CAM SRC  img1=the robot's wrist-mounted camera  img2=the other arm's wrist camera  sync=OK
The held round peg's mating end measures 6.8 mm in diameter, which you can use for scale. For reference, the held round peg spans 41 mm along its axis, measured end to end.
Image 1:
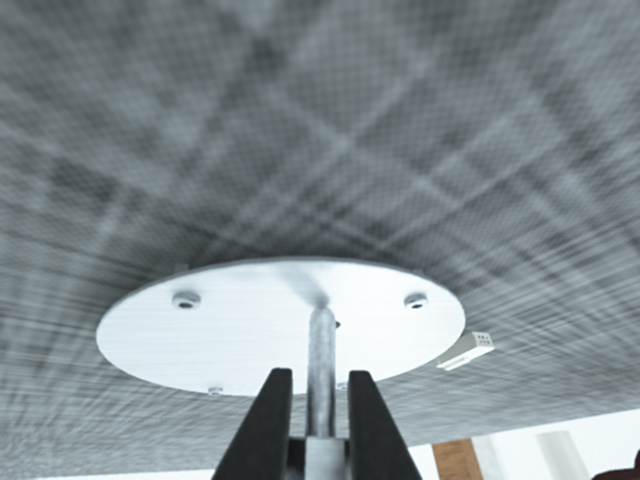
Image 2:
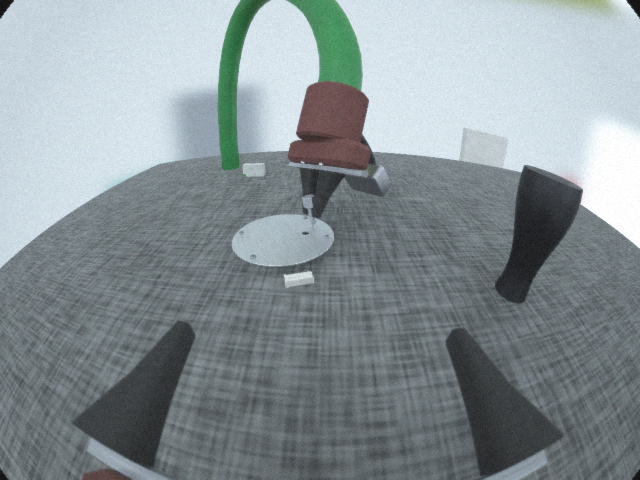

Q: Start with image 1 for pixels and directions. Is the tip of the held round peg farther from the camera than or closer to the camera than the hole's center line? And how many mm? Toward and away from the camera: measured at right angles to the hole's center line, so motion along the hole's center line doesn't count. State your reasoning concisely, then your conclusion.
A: Image 1: leading end at (322, 307), hole at (327, 325)
Image 2: leading end at (314, 229), hole at (305, 233)
Let g be the gap along the axis, d the offset away from image 1's camera, and s the offset to the right in image 1
s ≈ -0.7 mm
In image 1 it looks -4.8 mm out along the axis: 0.93 g + 0.38 d = -4.8
In image 2 it looks 10.2 mm across the axis (right is positive): -0.8 d + 0.6 s = 10.2
Solving: g = 0.3 mm, d = -13.3 mm
=> 13.3 mm closer

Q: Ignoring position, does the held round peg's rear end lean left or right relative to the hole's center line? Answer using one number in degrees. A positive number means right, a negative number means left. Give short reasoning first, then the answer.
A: Leading end at (322, 307)
30 mm back along its center line: (319, 442)
If it were straight, that would be at (335, 441)
The difference has a component of 15.5 px left
At about 4.78 px/mm, that's 15.5 / 4.78 = 3.2 mm
Its rear end leans asin(3.2 / 30) = 6° that way, so its leading end points right
=> -6

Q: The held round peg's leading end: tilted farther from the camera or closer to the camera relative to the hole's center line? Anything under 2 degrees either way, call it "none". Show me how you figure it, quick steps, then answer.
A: Leading end at (322, 307)
30 mm back along its center line: (319, 442)
If it were straight, that would be at (335, 441)
The difference has a component of 1.5 px farther from the camera
At about 0.53 px/mm, that's 1.5 / 0.53 = 2.8 mm
Its rear end leans asin(2.8 / 30) = 5° that way, so its leading end points closer to the camera
=> Closer
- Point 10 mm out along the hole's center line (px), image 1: (330, 360)
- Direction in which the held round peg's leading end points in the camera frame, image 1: [0.03, -0.85, 0.52]
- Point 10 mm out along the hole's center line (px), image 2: (305, 225)
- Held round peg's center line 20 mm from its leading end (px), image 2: (311, 213)
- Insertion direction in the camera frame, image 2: [0.00, 0.86, 0.51]
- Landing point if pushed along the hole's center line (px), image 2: (314, 229)
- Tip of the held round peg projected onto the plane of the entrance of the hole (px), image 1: (322, 306)
